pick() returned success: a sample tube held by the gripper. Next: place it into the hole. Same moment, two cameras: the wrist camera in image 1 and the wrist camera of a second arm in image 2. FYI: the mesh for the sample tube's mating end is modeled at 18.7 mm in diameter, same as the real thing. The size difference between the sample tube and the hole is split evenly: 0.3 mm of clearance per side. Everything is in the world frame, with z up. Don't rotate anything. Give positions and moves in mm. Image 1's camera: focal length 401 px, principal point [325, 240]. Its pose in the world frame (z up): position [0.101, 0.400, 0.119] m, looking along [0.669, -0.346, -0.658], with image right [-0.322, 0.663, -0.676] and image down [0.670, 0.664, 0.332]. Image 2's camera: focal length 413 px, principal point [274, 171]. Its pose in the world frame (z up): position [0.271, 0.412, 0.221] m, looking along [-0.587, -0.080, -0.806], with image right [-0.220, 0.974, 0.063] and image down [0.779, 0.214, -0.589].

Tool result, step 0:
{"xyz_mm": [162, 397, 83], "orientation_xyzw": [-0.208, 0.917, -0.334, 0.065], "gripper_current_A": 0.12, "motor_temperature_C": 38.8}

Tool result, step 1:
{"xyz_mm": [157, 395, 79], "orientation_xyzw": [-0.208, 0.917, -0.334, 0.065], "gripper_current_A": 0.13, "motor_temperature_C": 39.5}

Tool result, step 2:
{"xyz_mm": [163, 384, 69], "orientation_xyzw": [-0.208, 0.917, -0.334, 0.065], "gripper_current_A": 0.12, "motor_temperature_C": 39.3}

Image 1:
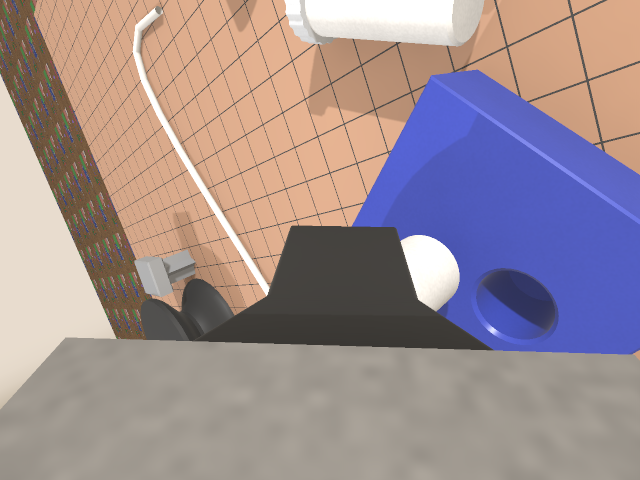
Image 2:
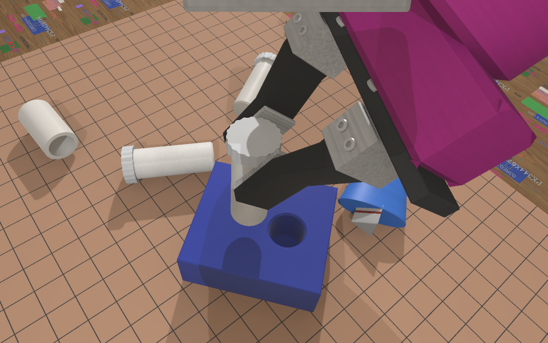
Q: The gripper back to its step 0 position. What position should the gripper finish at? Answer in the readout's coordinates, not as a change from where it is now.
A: [162, 397, 83]
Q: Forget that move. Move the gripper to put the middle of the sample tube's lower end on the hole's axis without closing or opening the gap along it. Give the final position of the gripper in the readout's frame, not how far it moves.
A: [162, 405, 69]
